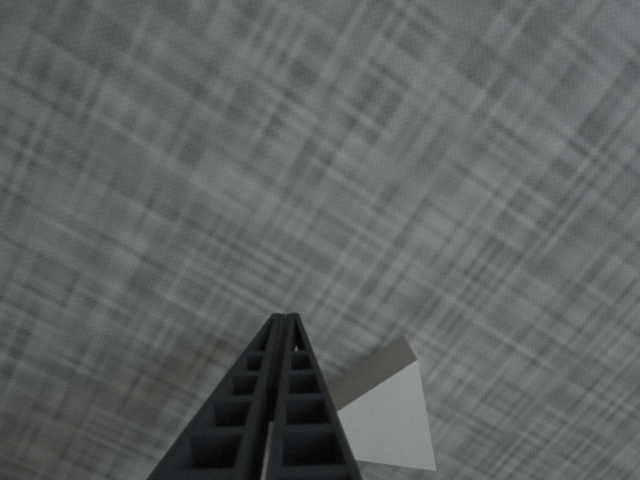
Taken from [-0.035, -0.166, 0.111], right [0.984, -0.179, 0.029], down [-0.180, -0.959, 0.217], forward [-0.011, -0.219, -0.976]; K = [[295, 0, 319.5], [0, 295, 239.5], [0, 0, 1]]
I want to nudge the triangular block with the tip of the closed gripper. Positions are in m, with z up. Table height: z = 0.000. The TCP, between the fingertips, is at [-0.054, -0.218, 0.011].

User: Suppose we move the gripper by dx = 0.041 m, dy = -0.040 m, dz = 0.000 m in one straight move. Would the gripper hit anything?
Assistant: Yes.
